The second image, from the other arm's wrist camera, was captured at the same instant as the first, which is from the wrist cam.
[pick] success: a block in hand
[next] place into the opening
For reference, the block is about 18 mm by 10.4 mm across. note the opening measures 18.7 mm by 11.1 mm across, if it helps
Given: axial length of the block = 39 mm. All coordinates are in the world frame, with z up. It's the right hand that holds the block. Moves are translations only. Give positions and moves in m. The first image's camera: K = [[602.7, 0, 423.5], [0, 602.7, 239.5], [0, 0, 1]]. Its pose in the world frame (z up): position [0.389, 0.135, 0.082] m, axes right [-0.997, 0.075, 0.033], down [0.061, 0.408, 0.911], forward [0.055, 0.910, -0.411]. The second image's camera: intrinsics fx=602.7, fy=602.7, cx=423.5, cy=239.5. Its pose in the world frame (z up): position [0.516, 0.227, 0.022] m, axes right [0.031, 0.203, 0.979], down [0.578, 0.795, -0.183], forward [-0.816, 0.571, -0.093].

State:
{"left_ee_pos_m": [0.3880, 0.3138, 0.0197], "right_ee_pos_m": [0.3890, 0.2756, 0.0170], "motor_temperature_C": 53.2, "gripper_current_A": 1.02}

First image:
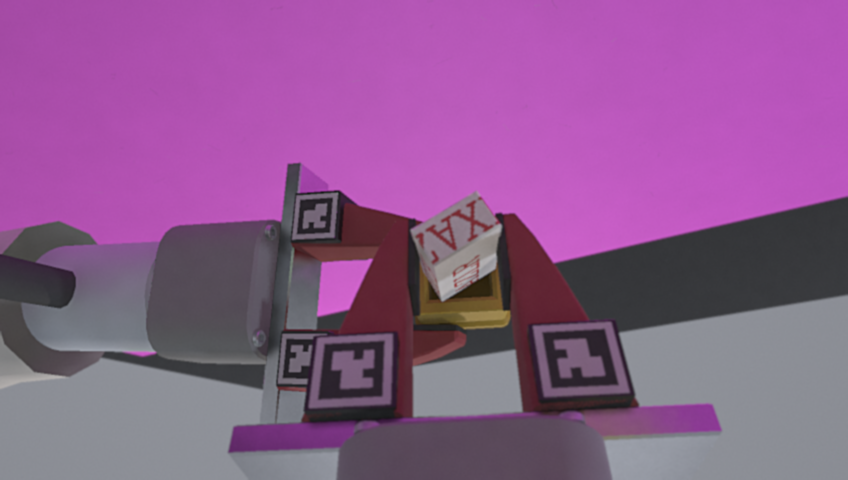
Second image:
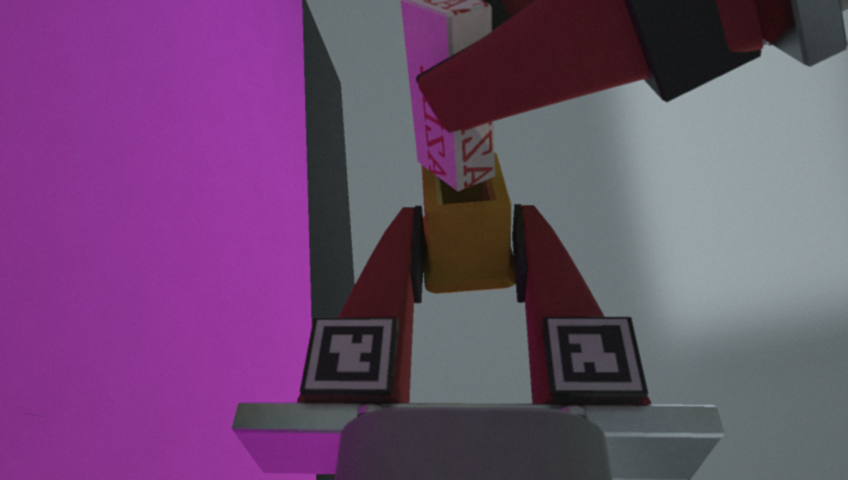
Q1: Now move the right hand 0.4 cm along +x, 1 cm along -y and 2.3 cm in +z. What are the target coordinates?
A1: [0.3930, 0.2656, 0.0400]
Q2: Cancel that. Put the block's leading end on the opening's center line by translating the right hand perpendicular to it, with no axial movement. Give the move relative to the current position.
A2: [-0.0001, 0.0002, 0.0018]
